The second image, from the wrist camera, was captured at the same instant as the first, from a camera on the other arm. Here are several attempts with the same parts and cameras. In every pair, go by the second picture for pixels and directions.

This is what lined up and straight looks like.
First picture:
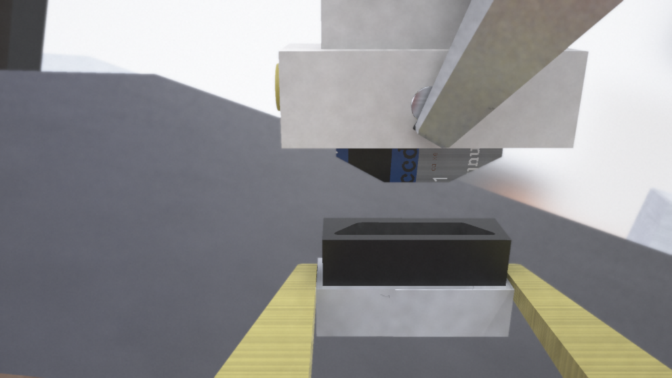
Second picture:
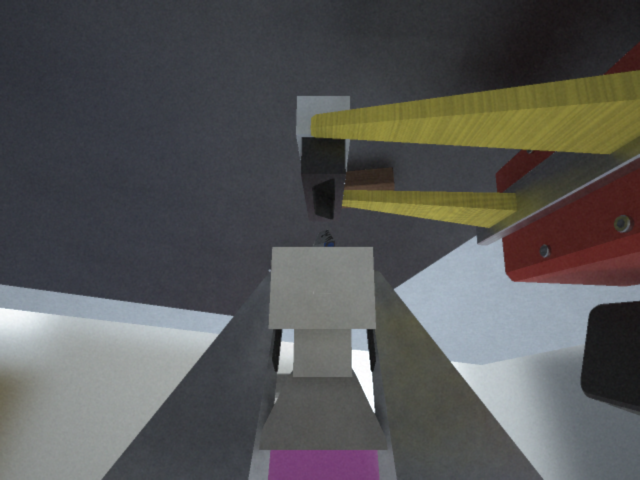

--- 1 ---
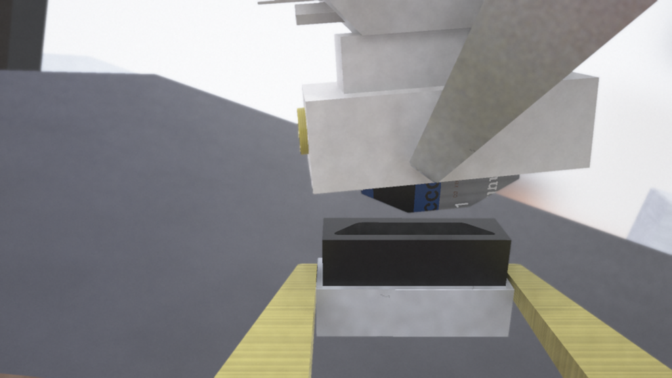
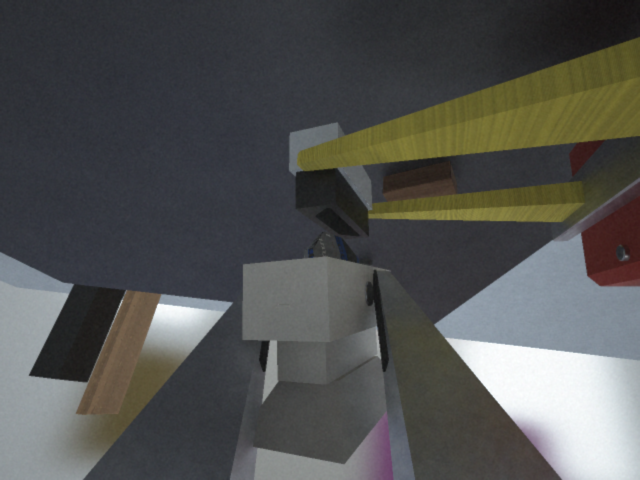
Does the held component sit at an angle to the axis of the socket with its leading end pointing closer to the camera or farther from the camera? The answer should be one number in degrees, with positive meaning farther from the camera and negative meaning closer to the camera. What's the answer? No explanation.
-3.5
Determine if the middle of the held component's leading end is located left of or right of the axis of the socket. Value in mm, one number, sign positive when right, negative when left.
-2.7
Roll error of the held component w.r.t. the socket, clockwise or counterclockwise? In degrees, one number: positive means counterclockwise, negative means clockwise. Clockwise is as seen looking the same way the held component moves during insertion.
5.4
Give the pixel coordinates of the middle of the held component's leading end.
x=330, y=235
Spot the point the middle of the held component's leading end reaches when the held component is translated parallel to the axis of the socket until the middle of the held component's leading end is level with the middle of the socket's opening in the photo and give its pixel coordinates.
x=330, y=221

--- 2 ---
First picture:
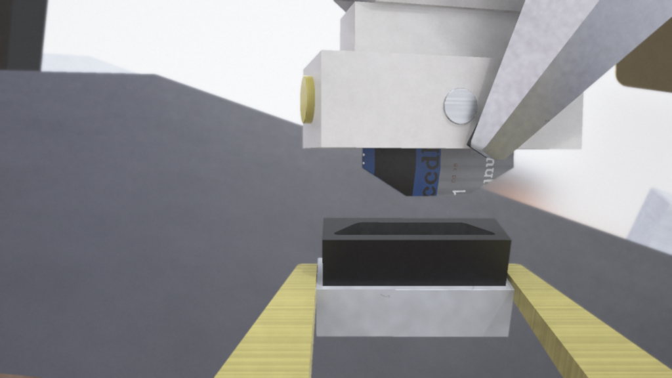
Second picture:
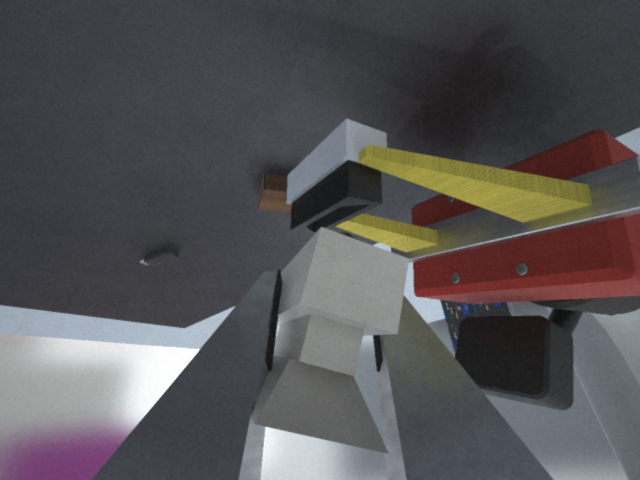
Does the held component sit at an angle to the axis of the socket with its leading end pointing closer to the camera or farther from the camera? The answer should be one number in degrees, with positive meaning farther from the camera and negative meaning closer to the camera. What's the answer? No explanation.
8.3
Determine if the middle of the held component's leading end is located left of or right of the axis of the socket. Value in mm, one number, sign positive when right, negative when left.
2.2
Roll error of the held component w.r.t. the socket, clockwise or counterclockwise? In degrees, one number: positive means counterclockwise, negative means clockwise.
12.2
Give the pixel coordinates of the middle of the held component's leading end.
x=336, y=238
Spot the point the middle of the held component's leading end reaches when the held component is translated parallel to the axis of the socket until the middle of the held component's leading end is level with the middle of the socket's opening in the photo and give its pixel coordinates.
x=336, y=215
